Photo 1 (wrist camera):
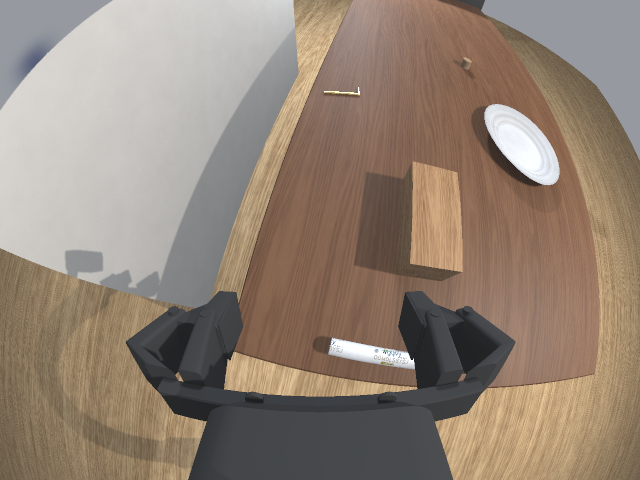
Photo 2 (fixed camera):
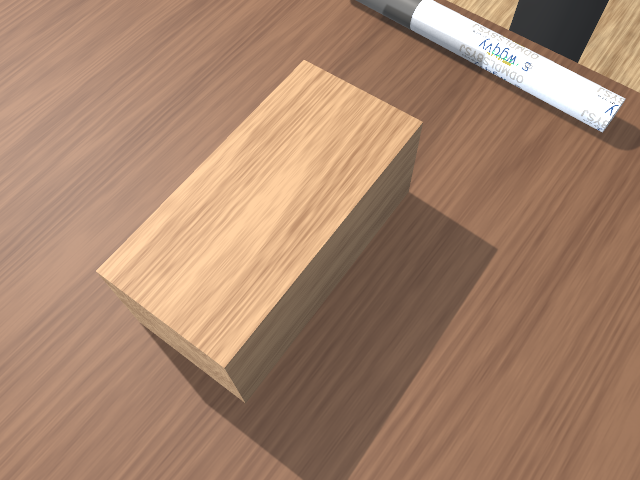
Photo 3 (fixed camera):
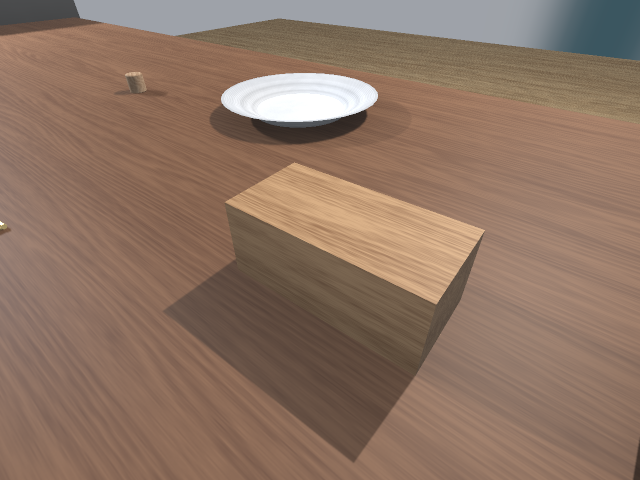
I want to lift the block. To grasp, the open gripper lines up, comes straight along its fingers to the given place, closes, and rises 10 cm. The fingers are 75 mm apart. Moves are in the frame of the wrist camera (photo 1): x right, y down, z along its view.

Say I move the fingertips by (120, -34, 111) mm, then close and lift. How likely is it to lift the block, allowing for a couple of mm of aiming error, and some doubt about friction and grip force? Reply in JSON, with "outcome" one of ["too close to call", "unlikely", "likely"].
{"outcome": "unlikely"}

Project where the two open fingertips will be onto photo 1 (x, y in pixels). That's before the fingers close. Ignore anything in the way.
(410, 238) and (476, 238)

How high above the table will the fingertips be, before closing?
31 mm

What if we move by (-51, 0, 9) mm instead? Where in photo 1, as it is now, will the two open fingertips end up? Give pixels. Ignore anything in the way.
(161, 298) and (292, 307)

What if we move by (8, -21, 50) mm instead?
(275, 257) and (390, 257)

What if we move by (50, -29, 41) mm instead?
(341, 245) and (452, 245)

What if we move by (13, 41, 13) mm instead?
(276, 374) and (410, 370)
